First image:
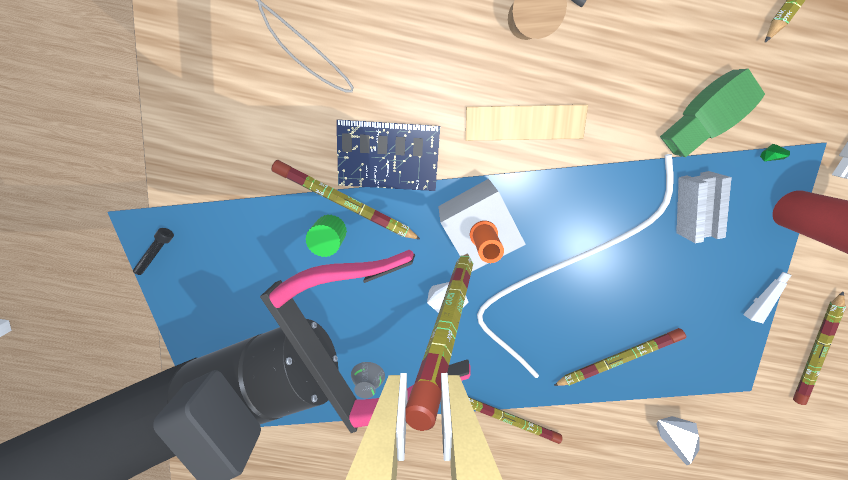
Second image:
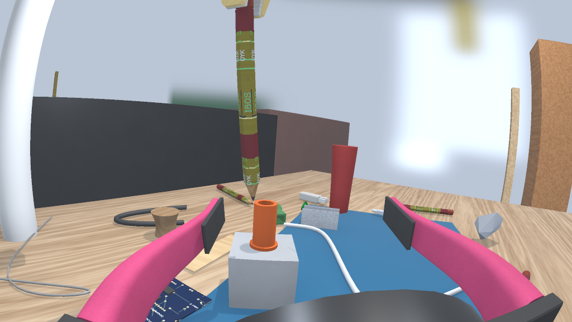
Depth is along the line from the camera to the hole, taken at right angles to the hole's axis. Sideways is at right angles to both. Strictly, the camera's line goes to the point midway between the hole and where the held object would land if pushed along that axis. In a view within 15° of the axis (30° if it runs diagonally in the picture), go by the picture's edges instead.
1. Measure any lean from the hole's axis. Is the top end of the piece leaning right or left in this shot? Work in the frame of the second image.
Left.
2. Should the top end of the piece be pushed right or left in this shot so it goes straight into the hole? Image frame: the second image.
Right.
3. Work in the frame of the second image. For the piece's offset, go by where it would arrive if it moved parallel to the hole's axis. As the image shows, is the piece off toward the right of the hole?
No
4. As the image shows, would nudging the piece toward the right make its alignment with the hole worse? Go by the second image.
No
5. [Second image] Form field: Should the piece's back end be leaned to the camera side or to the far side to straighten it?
The back end should be leaned 12° to the far side.
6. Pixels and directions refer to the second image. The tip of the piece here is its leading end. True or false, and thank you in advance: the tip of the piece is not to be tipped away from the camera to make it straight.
True
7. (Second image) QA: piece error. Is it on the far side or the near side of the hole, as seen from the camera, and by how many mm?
Near side, 14 mm
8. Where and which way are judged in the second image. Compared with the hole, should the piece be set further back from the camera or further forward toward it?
Further back
